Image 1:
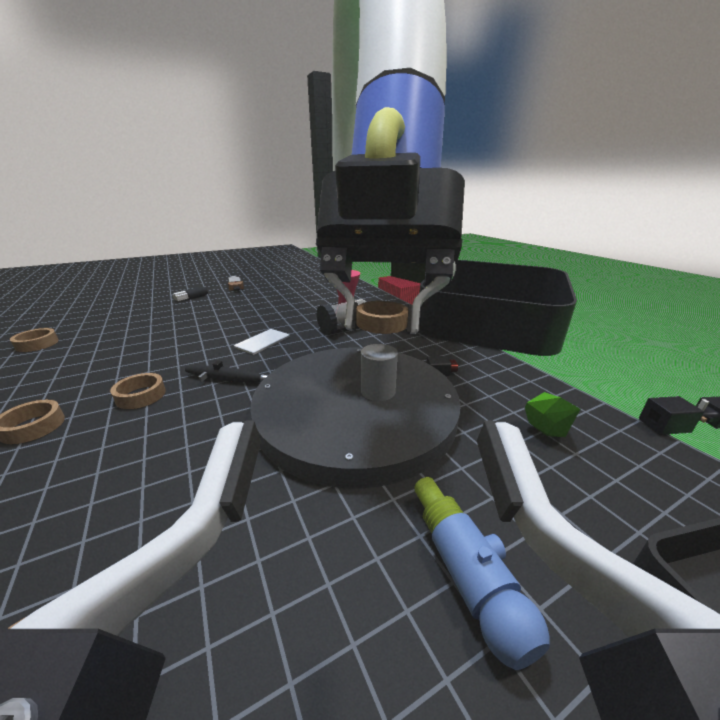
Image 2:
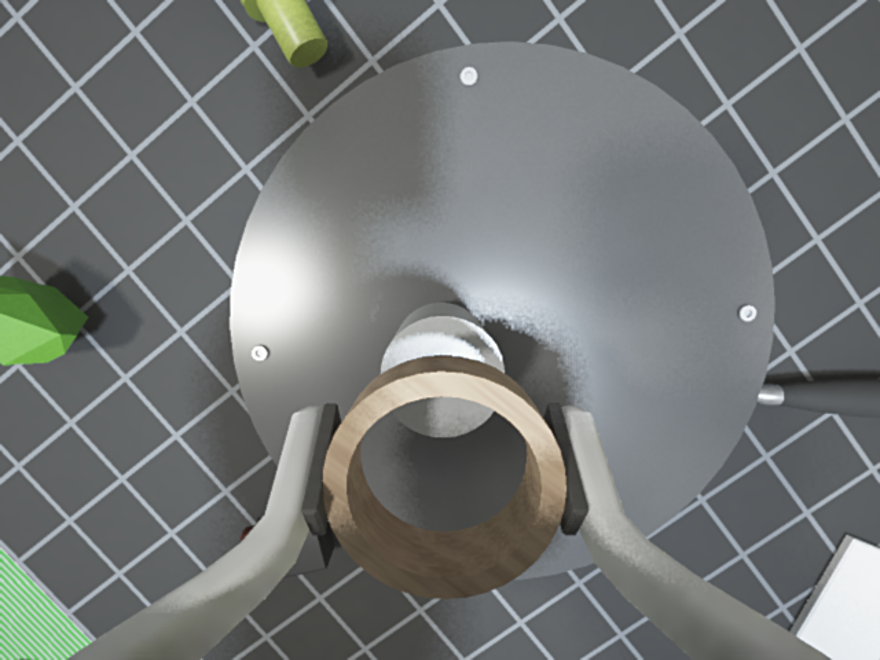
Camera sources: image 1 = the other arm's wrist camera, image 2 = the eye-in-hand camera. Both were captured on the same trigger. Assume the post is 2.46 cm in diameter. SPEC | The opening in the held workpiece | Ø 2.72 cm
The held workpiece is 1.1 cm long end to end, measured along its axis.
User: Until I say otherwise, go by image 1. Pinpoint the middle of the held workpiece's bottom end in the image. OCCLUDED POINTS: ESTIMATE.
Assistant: [381, 324]
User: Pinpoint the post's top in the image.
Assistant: [379, 351]
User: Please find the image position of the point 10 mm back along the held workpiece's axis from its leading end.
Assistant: [382, 309]
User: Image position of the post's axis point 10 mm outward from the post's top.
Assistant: [379, 338]
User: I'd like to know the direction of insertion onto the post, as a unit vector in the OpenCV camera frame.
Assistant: [0.00, 0.88, 0.47]
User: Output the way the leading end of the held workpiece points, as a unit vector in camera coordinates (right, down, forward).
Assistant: [-0.02, 0.89, 0.46]
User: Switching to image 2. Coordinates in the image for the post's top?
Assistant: [442, 377]
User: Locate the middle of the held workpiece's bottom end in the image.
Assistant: [443, 455]
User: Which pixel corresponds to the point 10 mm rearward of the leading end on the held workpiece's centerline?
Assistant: [443, 486]
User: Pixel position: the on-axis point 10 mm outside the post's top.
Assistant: [443, 392]
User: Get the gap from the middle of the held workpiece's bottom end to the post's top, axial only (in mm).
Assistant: 16 mm
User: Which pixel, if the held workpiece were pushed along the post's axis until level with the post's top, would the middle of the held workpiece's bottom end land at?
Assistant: [442, 420]
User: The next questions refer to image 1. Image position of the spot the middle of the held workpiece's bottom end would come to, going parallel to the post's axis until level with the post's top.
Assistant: [381, 346]
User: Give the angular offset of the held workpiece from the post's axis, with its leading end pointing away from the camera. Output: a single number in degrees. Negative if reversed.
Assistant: -1
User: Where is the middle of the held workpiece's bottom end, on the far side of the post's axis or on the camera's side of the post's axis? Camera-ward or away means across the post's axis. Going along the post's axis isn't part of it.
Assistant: Far side
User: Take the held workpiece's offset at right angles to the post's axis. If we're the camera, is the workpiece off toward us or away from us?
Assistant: away from us
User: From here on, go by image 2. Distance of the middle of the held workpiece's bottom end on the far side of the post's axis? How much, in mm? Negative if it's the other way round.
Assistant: 9
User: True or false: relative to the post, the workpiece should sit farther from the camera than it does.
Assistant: False
